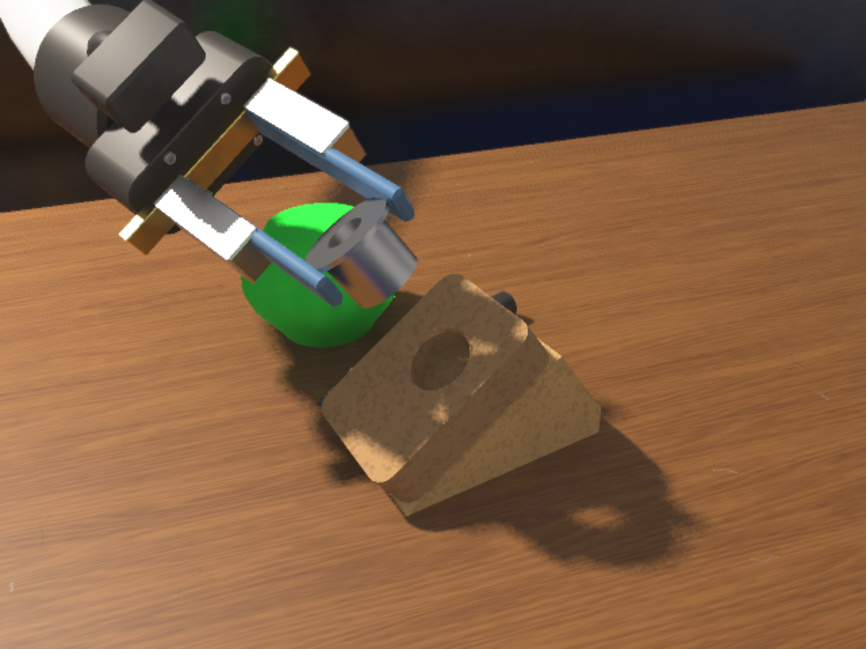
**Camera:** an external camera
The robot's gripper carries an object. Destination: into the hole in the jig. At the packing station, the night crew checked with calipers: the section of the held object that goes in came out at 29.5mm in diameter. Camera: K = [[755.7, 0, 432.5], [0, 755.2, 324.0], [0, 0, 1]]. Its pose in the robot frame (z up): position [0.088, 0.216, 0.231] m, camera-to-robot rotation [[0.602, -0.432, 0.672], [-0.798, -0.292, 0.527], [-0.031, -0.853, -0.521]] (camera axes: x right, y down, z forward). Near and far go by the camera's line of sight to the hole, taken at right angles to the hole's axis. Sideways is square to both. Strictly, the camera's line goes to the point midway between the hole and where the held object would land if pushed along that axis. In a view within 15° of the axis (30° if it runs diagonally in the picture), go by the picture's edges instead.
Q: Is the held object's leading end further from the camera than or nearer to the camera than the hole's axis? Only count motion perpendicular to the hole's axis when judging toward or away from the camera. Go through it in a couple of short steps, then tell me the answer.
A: Leading end at [387, 280], hole at [438, 359]
Gap along the axis ≈ 47.8 mm
Pushed straight in, it lands at [448, 345]
Its miss has a component of 3.4 px further from the camera
Scale that way ≈ 1.6 px/mm
Offset = 3.4 / 1.6 = 2.1 mm
Answer: Further

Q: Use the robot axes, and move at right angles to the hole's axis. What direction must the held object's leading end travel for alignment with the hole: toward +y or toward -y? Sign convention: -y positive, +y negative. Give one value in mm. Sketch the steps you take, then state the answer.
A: Move to the right ≈ -7.1 mm, along [0.74, -0.37, 0.56]
Move further from the camera ≈ -2.1 mm, along [0.43, 0.90, 0.03]
y: -7.1 × -0.37 + -2.1 × 0.9 = 0.7 mm
Answer: -0.7

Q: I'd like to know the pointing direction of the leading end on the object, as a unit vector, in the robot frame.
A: [0.37, -0.44, -0.82]

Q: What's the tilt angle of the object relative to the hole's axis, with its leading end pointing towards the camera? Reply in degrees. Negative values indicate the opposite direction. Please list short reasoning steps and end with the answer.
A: If it were straight, the object would be seen about 53° from end-on
It's seen about 69° from end-on
Its tail end leans 69 - 53 = 16° further from the camera, so its leading end points nearer to the camera
Answer: 16

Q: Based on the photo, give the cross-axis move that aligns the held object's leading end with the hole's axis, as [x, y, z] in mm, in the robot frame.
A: [-6.2, 0.7, -4.0]

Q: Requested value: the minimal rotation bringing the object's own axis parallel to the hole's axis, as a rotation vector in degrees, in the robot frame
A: [11, -7, 8]

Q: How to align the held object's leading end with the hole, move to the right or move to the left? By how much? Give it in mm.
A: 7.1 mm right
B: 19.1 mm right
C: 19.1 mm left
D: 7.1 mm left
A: D

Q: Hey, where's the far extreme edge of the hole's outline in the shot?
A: [422, 342]

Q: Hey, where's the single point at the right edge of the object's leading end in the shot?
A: [415, 255]

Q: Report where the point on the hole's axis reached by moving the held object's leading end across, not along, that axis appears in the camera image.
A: [376, 295]

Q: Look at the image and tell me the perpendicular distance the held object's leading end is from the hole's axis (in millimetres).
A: 7.4
